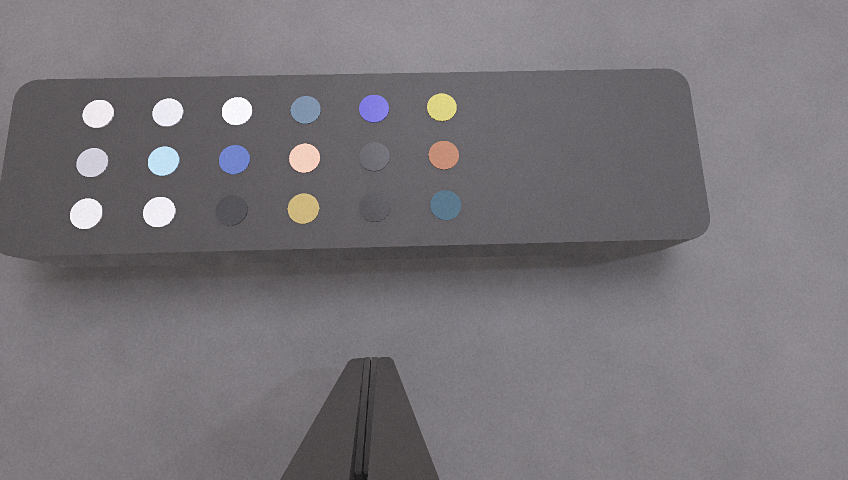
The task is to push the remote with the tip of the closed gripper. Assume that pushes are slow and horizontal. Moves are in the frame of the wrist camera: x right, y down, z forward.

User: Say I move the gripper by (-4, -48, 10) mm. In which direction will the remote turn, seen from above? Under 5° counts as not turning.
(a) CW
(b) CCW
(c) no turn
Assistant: c

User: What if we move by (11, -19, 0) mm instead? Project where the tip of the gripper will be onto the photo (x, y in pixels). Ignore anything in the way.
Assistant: (420, 277)
